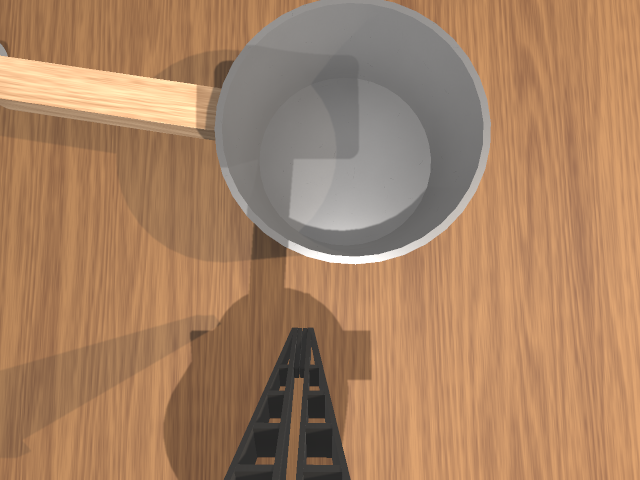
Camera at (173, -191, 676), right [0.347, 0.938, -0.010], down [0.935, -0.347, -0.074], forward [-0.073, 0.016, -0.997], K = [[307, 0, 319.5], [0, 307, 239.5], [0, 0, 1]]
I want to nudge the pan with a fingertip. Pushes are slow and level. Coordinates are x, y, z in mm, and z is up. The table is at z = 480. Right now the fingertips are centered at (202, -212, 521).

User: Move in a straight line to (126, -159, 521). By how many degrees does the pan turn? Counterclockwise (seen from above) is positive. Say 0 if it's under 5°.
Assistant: 13

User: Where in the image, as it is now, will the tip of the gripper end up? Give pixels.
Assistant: (348, 153)

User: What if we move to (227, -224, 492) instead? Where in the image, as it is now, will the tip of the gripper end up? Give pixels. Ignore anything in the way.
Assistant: (301, 369)

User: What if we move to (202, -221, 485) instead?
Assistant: (293, 323)

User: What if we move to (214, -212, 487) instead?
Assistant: (313, 338)
